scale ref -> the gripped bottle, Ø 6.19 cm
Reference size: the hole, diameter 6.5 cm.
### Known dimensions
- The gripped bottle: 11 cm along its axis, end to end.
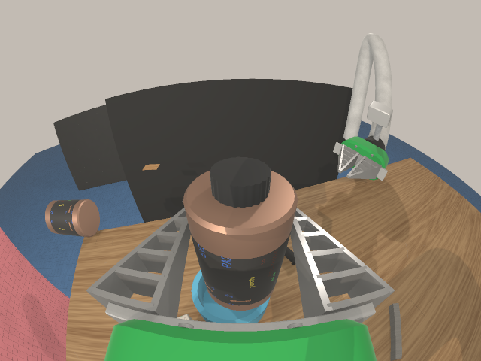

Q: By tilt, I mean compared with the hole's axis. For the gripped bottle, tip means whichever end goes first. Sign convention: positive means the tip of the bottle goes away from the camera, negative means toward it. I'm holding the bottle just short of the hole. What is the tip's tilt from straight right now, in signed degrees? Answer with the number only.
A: -2

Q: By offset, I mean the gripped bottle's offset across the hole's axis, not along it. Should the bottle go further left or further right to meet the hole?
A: left

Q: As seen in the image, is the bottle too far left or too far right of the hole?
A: Too far right

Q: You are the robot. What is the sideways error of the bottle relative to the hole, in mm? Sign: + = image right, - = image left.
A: +9 mm
